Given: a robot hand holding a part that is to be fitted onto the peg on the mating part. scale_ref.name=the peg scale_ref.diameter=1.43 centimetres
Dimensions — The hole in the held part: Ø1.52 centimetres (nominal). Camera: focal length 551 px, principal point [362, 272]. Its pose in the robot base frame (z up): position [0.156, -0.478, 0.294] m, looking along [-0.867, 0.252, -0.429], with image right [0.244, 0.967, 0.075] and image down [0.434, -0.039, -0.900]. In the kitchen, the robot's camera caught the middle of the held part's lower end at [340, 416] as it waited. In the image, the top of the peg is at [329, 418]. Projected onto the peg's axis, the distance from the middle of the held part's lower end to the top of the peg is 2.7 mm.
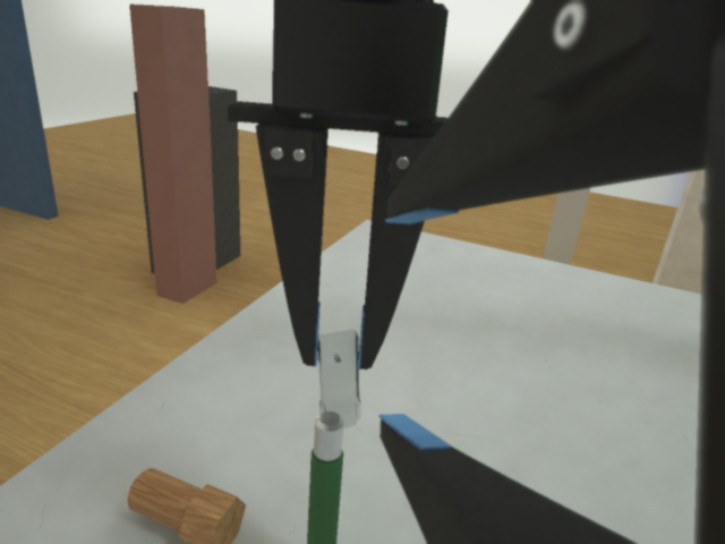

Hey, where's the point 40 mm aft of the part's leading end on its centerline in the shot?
[338, 344]

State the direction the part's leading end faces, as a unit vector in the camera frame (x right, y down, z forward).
[0.01, 0.92, 0.39]

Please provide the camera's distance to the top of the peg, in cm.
27.9 cm

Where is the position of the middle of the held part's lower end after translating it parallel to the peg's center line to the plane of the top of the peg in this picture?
[340, 420]

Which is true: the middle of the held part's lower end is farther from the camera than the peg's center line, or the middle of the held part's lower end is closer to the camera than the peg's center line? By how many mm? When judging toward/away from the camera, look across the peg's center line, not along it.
closer, 1 mm

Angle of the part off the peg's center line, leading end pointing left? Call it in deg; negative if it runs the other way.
-5

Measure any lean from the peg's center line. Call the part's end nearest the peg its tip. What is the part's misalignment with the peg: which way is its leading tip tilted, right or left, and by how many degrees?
Right, 5 degrees

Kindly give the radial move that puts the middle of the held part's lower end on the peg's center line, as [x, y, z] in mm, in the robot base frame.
[-2.4, -4.8, 0.0]

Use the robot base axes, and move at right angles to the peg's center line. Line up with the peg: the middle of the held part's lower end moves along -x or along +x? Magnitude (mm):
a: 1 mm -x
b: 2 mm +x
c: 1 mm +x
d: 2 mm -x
d

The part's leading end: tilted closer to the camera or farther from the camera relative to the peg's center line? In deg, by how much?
closer, 3 degrees

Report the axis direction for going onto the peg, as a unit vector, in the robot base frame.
[0.00, 0.00, -1.00]

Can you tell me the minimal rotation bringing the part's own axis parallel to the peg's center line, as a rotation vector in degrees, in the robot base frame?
[-4, 4, 0]

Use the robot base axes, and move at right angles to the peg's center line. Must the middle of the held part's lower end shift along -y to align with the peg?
yes

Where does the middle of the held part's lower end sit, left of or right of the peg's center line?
right

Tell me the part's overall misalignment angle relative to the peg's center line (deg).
6 degrees
